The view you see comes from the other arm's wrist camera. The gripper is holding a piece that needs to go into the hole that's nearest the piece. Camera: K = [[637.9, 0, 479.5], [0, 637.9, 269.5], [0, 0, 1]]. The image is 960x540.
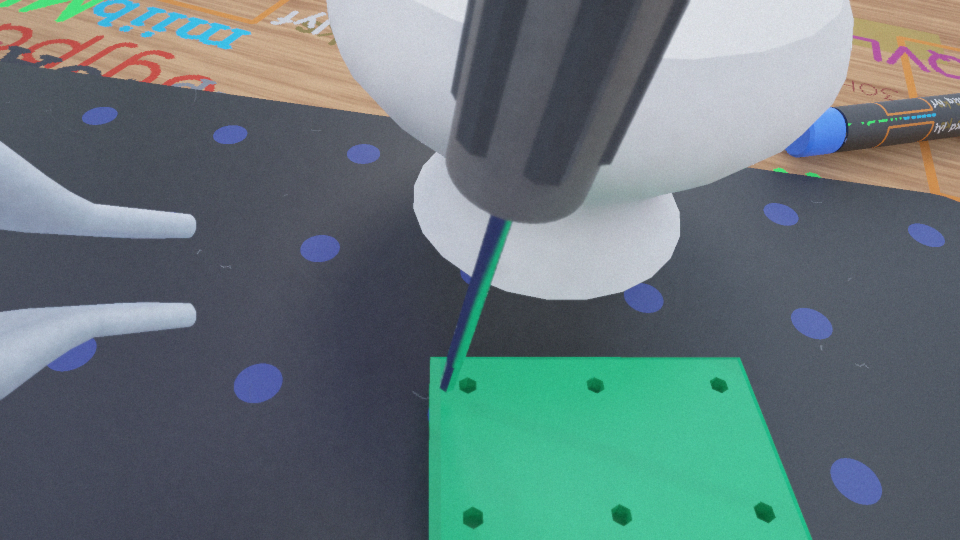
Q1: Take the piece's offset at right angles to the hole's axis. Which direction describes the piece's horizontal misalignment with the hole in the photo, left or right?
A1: Left
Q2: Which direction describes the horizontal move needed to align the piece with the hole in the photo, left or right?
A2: Right
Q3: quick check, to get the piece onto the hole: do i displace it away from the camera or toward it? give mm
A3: away from the camera, 3.4 mm
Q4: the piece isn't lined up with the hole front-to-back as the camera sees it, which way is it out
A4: forward, toward the camera
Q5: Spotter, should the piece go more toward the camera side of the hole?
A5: No
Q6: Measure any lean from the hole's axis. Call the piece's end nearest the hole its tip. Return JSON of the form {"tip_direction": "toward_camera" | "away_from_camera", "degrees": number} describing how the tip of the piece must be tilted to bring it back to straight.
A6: {"tip_direction": "toward_camera", "degrees": 6}
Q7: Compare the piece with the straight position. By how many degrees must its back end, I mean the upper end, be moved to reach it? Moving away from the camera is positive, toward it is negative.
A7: +6°
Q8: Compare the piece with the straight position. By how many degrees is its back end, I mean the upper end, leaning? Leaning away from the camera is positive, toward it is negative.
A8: -6°
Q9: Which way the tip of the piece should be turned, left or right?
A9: It should be turned to the right.
